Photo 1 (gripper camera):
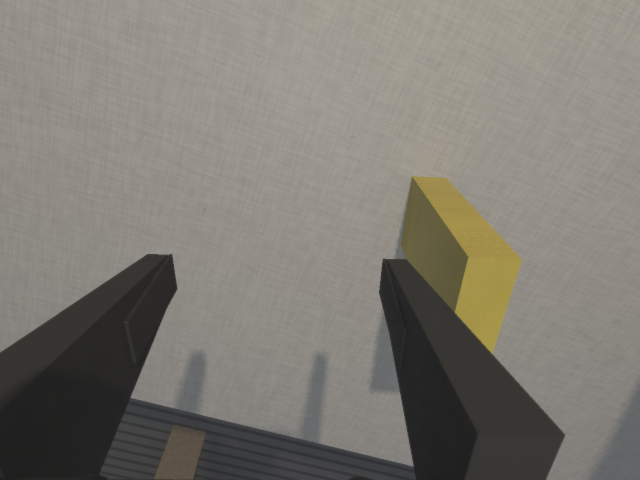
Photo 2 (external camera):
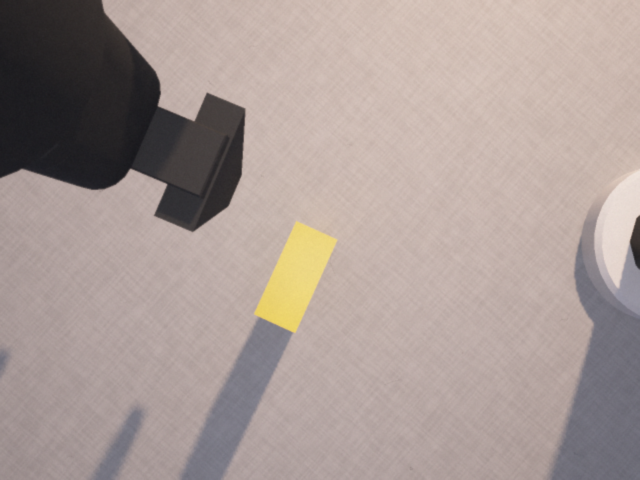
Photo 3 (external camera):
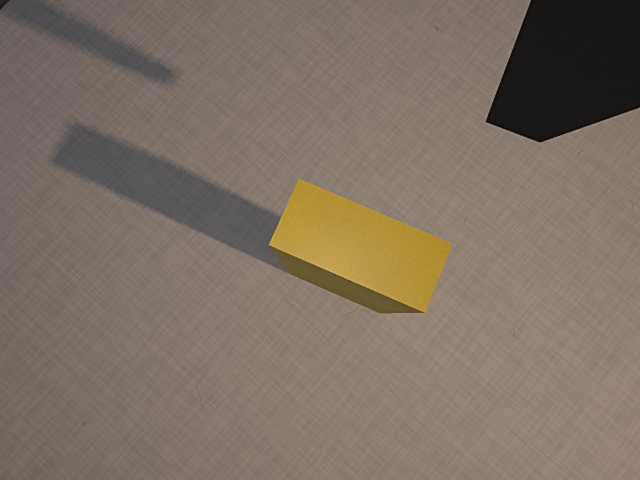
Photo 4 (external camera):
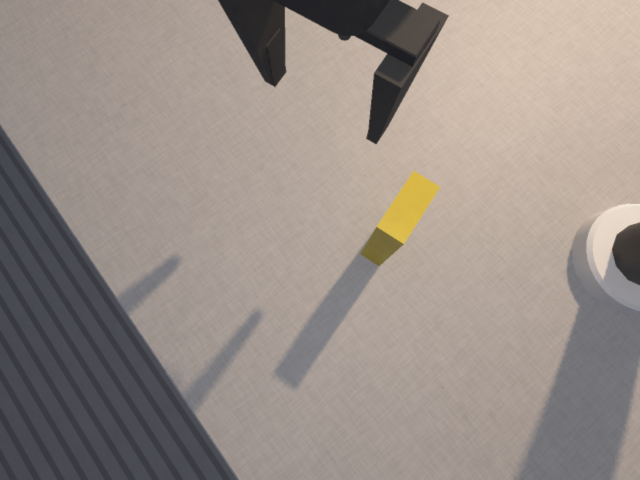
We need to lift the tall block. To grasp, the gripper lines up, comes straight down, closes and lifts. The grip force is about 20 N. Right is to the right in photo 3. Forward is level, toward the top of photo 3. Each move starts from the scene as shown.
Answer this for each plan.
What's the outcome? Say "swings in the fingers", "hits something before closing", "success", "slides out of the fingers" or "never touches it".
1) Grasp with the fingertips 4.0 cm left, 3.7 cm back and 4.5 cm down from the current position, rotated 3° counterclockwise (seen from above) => hits something before closing
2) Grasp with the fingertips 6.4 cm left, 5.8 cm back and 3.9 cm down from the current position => success
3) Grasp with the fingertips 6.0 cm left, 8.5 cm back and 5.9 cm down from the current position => hits something before closing
